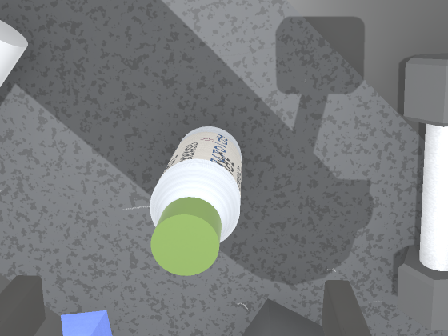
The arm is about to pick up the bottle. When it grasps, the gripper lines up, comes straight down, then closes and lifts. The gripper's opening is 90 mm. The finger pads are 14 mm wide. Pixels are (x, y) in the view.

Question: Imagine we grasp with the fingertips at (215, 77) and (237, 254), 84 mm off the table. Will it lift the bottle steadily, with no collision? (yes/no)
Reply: no
